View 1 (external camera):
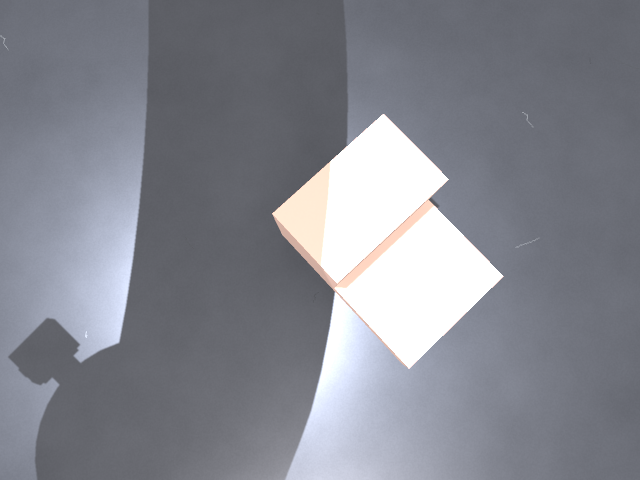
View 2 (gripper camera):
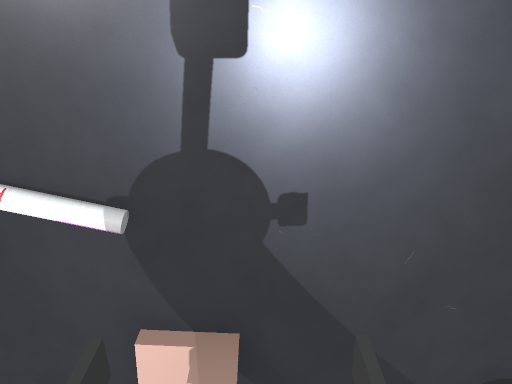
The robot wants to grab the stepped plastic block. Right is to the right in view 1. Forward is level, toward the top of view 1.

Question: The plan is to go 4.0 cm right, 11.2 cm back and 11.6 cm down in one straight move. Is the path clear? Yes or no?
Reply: Yes
